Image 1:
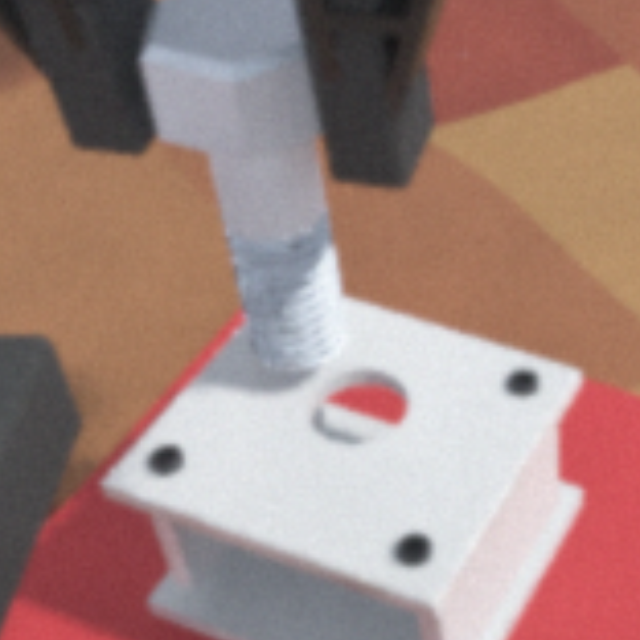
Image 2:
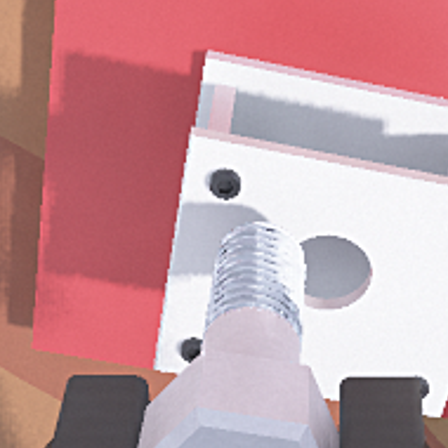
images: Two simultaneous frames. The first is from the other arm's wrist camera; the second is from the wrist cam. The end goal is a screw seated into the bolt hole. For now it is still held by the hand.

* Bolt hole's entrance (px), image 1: (358, 405)
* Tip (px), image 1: (299, 339)
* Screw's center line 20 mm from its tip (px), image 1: (275, 213)
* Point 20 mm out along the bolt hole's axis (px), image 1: (337, 287)
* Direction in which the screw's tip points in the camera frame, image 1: [-0.01, 0.74, 0.67]
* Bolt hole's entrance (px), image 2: (327, 273)
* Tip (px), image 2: (260, 259)
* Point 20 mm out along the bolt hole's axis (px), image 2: (327, 363)
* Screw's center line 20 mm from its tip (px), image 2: (252, 346)
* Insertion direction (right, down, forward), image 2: [0.00, -0.63, 0.78]
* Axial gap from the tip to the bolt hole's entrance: 4.6 mm
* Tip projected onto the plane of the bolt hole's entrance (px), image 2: (262, 240)
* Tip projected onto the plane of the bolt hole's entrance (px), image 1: (305, 365)
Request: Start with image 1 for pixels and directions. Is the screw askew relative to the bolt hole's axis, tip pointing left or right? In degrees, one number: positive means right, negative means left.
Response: -0.7
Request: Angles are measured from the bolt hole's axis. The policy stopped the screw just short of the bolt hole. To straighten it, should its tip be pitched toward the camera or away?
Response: Its tip should be pitched away from the camera.
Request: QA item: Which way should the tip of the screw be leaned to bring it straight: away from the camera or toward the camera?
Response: The tip should be leaned 2.1° away from the camera.
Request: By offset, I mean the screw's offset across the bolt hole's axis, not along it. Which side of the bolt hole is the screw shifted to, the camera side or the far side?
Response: The far side, 8.8 mm.
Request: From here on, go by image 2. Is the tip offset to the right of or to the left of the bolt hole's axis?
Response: Left
